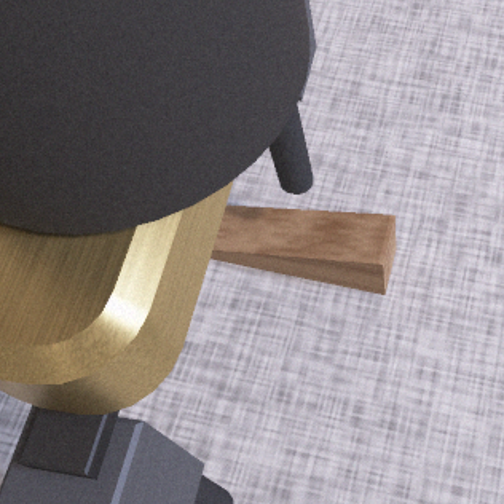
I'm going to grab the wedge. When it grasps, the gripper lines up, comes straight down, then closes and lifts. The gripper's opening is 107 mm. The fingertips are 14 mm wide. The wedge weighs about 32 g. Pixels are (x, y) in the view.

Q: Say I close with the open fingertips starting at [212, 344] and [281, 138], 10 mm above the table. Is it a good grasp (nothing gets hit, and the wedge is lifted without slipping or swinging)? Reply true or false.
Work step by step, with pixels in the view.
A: Way in: clear.
The fingers overlap it by 9 mm from their tips.
Width at the pads: 23 mm
Once gripped, the pads press on it head-on.
Weight: about 32 g
Center of mass: [304, 244], 27 mm horizontally from the middle of where it's gripped
The pads can hold that.
Answer: true
